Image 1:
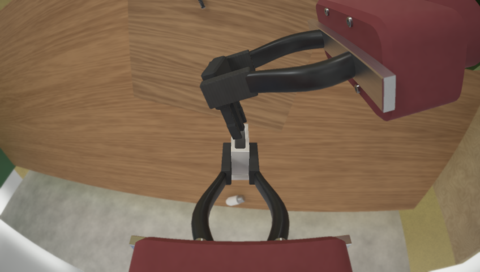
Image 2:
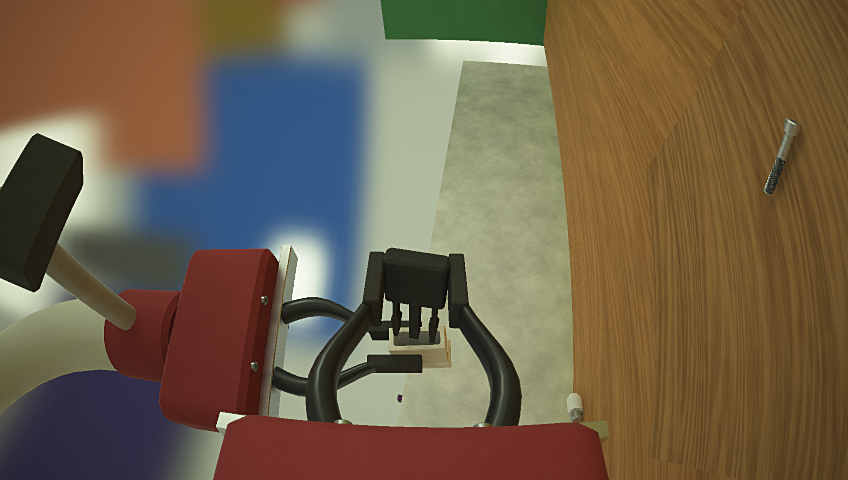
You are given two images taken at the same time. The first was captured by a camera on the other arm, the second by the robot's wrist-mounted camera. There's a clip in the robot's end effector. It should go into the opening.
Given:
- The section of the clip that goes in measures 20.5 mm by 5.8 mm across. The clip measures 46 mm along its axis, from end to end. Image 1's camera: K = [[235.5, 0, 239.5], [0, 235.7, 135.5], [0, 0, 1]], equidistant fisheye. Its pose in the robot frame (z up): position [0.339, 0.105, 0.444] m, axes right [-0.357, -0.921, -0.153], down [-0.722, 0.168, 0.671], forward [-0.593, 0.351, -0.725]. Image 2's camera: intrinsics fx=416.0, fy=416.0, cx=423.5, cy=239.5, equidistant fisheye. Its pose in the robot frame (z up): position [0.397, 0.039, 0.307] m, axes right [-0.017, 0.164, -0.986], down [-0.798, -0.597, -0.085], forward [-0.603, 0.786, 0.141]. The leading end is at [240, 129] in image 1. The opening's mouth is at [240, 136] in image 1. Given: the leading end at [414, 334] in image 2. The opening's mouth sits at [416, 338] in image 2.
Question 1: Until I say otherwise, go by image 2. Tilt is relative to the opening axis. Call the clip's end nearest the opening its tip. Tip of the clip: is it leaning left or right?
Left.
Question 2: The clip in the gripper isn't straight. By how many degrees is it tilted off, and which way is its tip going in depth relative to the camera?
15.2°, tip toward the camera
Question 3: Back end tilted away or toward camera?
away
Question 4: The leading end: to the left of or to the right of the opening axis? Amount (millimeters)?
0 mm
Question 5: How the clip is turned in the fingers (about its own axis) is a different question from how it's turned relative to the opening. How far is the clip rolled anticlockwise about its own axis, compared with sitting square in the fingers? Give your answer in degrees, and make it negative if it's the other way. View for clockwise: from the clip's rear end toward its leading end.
-10.6
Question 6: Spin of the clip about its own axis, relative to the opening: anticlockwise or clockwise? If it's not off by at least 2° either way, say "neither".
clockwise
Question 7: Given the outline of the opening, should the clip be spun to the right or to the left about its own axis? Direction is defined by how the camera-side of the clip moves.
right
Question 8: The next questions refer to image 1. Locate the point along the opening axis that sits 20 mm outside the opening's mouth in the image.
[240, 112]
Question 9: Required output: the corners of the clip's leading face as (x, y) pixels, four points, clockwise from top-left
[238, 122], [247, 120], [241, 138], [232, 139]
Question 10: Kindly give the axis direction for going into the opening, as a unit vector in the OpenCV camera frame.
[0.00, 0.72, 0.70]
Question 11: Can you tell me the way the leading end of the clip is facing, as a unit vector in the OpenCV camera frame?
[0.32, 0.76, 0.57]
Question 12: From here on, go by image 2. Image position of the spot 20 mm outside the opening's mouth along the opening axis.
[411, 323]
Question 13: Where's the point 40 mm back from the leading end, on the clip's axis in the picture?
[416, 269]
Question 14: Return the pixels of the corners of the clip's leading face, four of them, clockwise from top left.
[396, 325], [436, 332], [434, 342], [393, 335]
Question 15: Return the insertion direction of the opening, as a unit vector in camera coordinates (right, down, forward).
[0.10, 0.53, 0.84]
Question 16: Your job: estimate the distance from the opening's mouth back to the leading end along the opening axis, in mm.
6 mm
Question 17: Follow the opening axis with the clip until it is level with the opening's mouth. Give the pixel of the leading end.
[416, 338]
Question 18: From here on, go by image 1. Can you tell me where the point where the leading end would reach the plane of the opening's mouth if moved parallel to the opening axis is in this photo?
[240, 136]
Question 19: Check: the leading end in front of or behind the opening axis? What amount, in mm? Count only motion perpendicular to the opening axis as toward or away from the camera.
0 mm
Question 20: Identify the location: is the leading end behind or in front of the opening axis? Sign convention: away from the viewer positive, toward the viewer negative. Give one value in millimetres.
0
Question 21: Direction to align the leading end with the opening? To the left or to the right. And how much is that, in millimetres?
0 mm
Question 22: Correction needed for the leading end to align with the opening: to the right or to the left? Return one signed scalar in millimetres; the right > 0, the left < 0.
0
